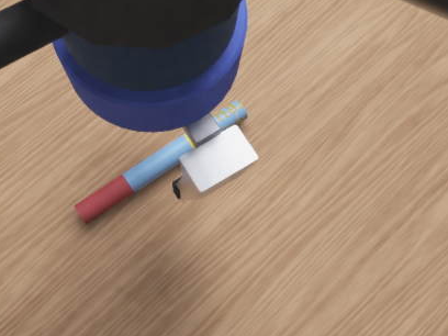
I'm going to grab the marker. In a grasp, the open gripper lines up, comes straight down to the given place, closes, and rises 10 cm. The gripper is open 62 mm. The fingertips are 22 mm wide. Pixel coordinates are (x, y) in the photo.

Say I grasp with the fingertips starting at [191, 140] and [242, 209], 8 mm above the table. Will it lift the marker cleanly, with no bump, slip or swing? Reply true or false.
false
